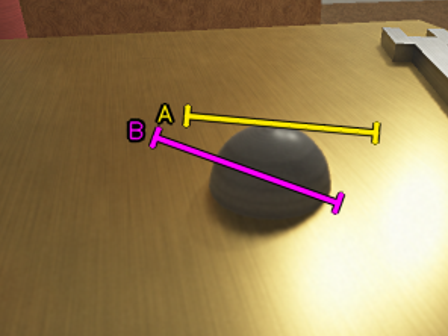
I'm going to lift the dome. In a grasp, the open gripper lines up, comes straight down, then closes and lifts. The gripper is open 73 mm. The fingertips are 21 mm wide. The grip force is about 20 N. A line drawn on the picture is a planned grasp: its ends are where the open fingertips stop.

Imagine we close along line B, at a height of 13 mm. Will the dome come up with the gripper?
No.
